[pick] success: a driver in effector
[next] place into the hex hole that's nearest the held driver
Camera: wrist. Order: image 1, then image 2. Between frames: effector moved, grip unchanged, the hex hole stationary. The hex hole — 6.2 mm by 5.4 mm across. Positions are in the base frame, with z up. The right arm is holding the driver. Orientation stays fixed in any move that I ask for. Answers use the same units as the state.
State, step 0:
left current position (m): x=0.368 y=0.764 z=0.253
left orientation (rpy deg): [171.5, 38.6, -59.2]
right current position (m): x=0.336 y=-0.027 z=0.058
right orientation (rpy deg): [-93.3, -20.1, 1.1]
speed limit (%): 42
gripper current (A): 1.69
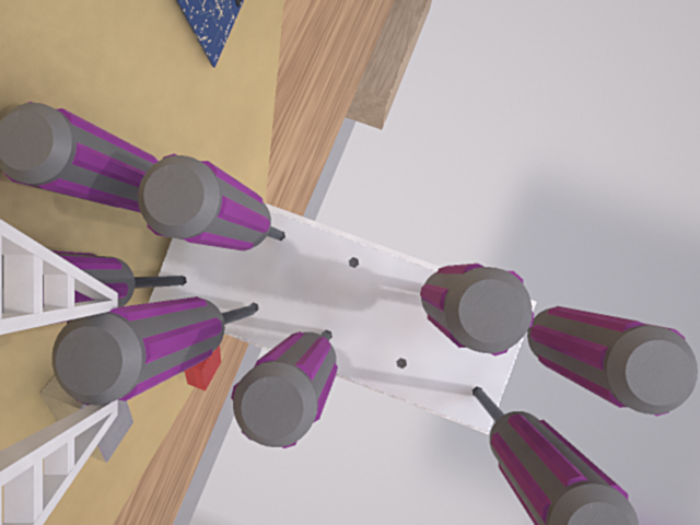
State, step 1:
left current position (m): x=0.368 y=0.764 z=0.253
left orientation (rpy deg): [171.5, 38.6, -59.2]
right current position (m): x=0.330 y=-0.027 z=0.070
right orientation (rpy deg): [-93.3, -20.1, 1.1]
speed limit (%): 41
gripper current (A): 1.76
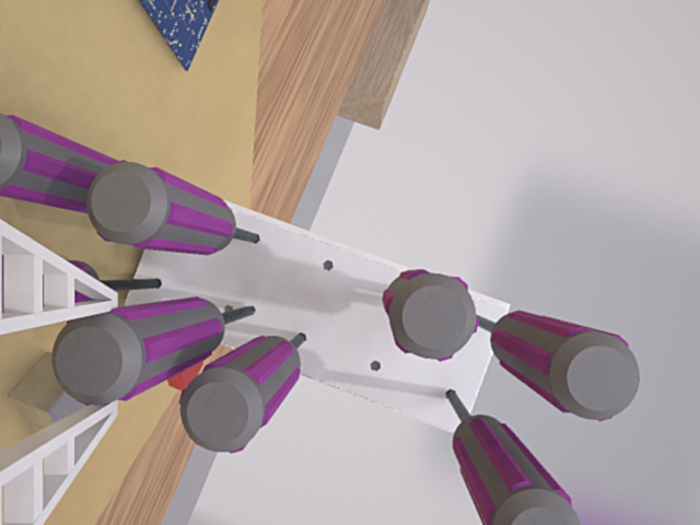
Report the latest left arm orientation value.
[171.5, 38.6, -59.2]
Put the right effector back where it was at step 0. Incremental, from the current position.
x=0.006 y=0.000 z=-0.012
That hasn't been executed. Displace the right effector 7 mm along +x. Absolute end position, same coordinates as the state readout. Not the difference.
x=0.337 y=-0.027 z=0.070
